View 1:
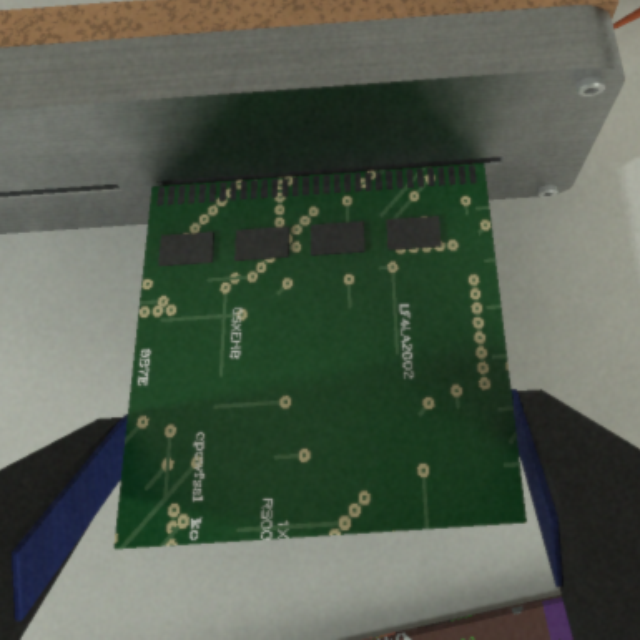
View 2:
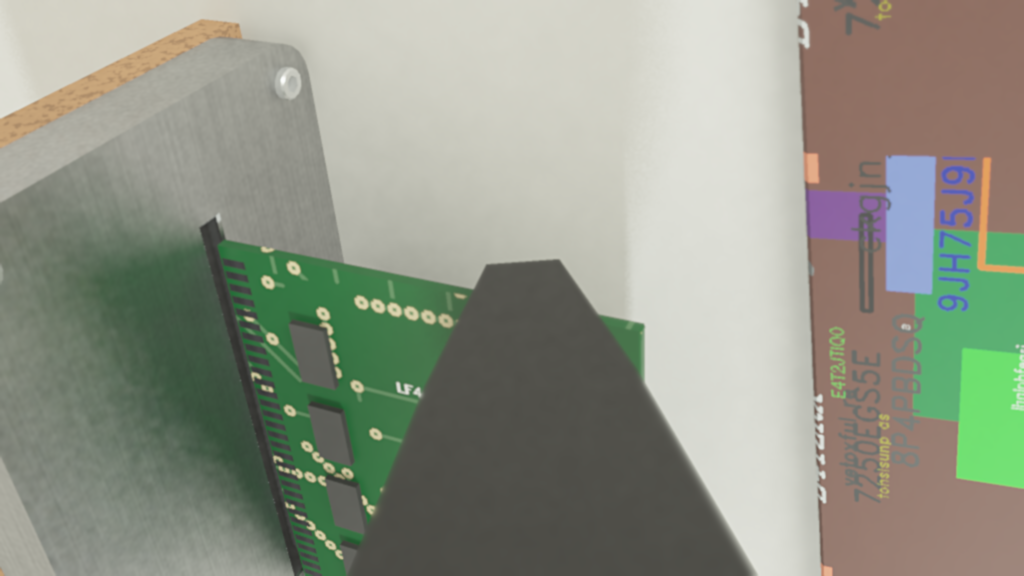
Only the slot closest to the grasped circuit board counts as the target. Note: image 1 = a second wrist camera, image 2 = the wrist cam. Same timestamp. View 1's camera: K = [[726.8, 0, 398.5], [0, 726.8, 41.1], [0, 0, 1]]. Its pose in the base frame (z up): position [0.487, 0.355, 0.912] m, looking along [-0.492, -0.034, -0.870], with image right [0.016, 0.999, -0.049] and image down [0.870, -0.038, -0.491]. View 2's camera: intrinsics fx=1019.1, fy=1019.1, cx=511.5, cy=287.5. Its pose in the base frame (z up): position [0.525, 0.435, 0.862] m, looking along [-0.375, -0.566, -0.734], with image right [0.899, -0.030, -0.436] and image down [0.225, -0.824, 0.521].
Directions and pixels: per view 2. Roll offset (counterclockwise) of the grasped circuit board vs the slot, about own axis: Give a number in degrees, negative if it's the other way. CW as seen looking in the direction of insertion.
0
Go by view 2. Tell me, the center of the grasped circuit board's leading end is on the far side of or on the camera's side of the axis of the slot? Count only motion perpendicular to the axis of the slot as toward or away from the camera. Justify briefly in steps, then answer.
View 2: leading end at (268, 427), slot at (261, 417)
View 1: leading end at (318, 175), slot at (330, 172)
Let g be the gap along the axis, d the offset away from view 2's camera, and s the offset downward in view 2
s ≈ 1.1 mm
In view 2 it looks 1.5 mm out along the axis: 0.82 g + 0.57 d = 1.5
In view 1 it looks -2.4 mm across the axis (right is positive): -0.67 d - 0.75 s = -2.4
Solving: g = 0.2 mm, d = 2.4 mm
=> far side
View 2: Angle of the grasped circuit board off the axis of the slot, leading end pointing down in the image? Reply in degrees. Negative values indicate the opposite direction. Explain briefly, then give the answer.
Leading end at (268, 427)
10 mm back along its center line: (324, 443)
If it were straight, that would be at (324, 444)
The difference has a component of 1.3 px up in the image
At about 7.03 px/mm, that's 1.3 / 7.03 = 0.2 mm
Its rear end leans asin(0.2 / 10) = 1° that way, so its leading end points down in the image
=> 1
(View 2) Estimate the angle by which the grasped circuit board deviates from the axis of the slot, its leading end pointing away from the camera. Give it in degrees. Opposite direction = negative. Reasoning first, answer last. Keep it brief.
Leading end at (268, 427)
10 mm back along its center line: (324, 443)
If it were straight, that would be at (324, 444)
The difference has a component of 0.5 px away from the camera
At about 3.61 px/mm, that's 0.5 / 3.61 = 0.1 mm
Its rear end leans asin(0.1 / 10) = 1° that way, so its leading end points towards the camera
=> -1
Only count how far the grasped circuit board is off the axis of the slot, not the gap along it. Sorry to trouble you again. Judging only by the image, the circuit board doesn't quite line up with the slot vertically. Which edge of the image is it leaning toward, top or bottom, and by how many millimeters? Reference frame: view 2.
Bottom, 1.1 mm
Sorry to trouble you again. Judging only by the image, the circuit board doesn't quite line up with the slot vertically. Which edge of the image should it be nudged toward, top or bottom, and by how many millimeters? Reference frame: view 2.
Top, 1.1 mm
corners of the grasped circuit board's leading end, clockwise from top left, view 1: (157, 185), (478, 162), (477, 165), (160, 187)
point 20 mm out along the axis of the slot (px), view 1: (331, 278)
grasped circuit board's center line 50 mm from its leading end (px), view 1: (319, 474)
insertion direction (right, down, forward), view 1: [-0.06, -0.87, 0.49]
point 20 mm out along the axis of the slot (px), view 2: (376, 451)
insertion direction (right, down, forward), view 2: [-0.90, -0.19, 0.40]
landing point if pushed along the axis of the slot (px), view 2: (267, 427)
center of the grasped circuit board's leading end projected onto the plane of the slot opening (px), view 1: (318, 174)
